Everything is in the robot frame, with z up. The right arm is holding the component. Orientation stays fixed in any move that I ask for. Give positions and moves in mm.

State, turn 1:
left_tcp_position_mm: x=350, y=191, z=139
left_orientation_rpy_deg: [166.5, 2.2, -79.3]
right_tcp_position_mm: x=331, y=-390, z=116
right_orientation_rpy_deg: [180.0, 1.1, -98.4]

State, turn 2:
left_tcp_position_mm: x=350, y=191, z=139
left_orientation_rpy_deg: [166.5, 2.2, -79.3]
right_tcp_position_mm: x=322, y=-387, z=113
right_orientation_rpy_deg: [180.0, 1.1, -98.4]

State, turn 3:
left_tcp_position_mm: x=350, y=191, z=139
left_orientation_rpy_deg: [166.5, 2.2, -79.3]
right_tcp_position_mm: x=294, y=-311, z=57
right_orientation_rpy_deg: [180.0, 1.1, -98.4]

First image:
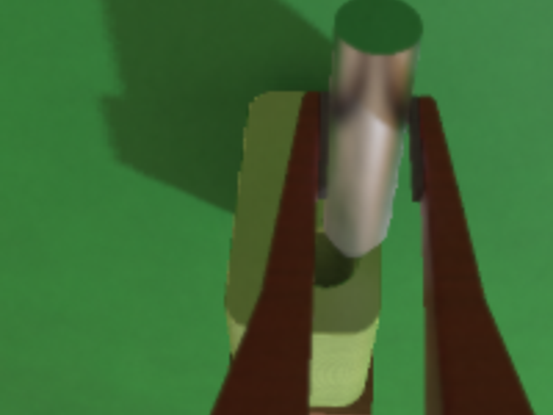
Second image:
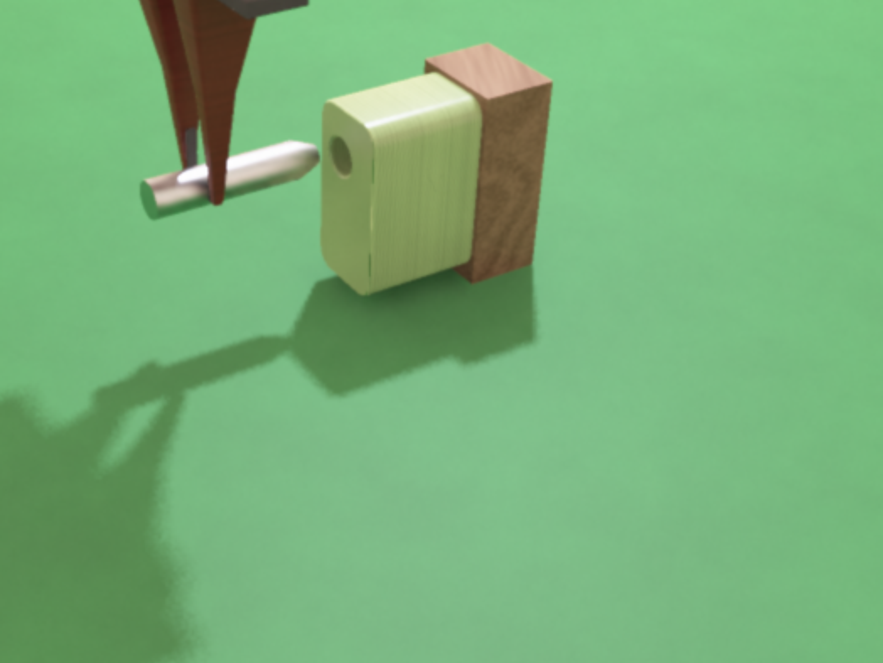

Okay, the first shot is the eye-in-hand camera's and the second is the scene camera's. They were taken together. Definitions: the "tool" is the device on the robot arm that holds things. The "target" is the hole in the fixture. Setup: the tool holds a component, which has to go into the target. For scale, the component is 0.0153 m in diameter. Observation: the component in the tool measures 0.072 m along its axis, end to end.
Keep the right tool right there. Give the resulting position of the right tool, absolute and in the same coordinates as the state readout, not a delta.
x=294, y=-311, z=57
